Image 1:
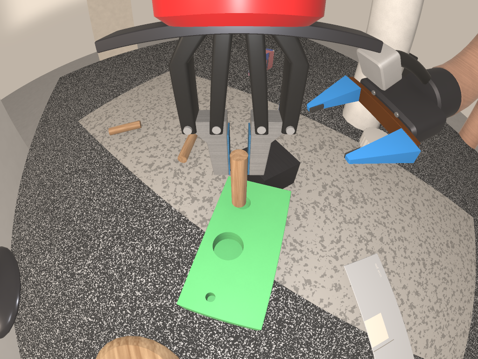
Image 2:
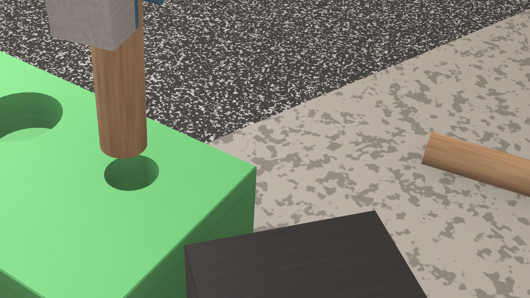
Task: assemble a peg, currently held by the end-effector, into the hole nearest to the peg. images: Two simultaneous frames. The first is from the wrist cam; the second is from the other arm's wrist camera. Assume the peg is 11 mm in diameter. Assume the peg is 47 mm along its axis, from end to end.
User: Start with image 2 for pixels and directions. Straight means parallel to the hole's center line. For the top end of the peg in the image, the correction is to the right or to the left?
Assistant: left

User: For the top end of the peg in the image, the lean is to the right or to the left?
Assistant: right

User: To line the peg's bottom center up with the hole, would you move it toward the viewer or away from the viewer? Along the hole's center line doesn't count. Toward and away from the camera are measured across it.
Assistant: Toward

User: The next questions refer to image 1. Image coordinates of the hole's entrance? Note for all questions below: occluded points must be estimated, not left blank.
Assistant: (242, 202)

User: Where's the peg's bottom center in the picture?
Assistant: (238, 201)

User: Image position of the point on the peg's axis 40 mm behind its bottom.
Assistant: (238, 163)

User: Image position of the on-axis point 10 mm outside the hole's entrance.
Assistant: (243, 195)

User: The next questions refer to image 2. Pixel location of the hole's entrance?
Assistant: (131, 172)

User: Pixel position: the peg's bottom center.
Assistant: (123, 143)

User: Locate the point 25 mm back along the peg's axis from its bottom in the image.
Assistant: (117, 50)

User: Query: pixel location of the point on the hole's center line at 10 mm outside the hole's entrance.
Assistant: (127, 139)

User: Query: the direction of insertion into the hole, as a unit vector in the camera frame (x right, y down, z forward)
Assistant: [-0.05, 0.77, 0.63]

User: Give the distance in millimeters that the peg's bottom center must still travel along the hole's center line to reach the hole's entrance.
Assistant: 5 mm

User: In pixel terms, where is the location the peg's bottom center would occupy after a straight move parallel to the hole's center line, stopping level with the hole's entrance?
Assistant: (126, 161)

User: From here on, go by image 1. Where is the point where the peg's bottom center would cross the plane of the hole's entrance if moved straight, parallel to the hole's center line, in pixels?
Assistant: (238, 205)

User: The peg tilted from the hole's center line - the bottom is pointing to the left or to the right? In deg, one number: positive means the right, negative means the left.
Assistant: 2

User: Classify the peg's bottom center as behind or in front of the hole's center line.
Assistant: In front

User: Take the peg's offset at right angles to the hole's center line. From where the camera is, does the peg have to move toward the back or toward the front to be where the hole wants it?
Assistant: back
